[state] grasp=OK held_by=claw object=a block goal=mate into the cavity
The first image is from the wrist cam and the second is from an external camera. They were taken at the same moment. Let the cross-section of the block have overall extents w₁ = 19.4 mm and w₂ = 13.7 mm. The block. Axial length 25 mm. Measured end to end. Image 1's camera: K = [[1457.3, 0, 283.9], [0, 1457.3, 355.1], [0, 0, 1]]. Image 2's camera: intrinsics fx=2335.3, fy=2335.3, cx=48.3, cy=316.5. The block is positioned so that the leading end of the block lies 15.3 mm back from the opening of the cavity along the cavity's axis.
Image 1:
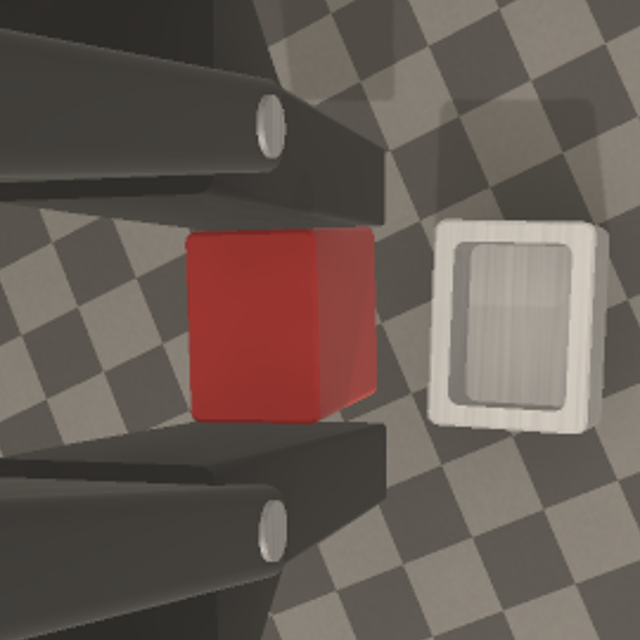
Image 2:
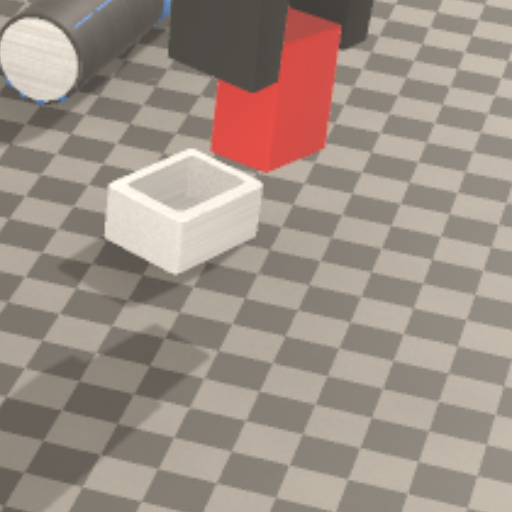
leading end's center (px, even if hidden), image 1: [318, 310]
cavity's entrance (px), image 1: [509, 325]
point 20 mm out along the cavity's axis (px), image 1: [471, 327]
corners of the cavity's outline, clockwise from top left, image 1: [454, 240], [572, 243], [565, 412], [447, 404]
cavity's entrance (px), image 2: [186, 183]
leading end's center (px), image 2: [267, 150]
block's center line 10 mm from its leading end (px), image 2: [273, 100]
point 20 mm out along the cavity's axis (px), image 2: [197, 90]
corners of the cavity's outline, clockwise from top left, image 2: [124, 184], [192, 154], [247, 181], [180, 212]
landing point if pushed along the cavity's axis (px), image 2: [258, 222]
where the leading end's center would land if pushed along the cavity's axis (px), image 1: [358, 310]
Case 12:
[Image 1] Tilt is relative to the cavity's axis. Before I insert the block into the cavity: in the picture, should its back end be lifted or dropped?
Lifted
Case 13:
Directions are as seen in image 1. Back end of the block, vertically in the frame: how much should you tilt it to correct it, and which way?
4°, up
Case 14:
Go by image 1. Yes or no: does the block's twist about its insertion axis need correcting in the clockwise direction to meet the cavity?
Yes
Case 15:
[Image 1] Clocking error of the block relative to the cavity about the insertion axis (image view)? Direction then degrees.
CCW 3 deg
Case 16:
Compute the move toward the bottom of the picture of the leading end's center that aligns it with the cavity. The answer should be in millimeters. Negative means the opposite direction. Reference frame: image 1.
+1.8
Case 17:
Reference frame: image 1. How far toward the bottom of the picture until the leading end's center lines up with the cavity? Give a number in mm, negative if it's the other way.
+1.8
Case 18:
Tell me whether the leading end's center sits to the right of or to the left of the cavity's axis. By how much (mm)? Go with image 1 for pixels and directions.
19.0 mm left
